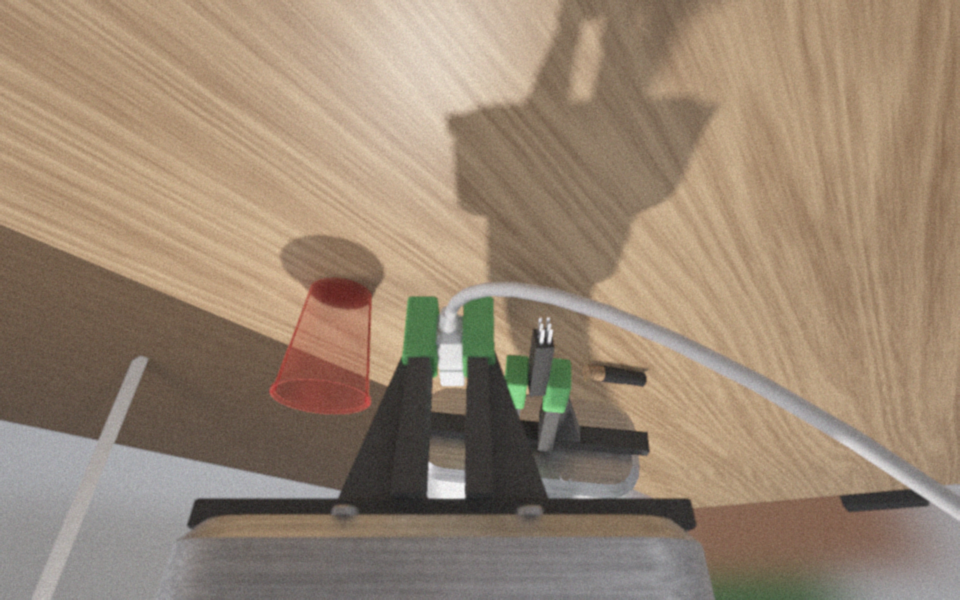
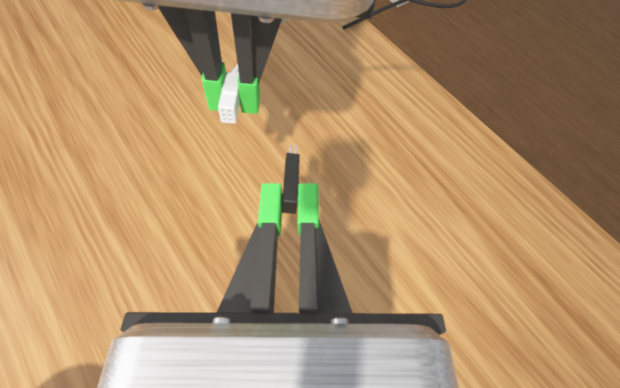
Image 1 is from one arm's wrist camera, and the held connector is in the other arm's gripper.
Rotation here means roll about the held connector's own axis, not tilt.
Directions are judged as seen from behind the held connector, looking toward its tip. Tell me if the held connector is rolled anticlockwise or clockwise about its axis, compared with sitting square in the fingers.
Clockwise
